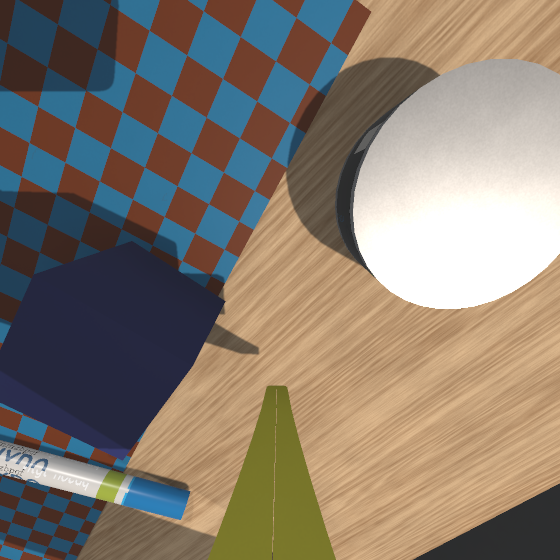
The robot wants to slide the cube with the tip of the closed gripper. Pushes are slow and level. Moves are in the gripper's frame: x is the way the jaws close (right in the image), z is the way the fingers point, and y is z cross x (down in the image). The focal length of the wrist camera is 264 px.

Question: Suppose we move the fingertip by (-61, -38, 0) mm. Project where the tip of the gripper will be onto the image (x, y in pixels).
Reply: (151, 321)

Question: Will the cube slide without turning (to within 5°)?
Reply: No.
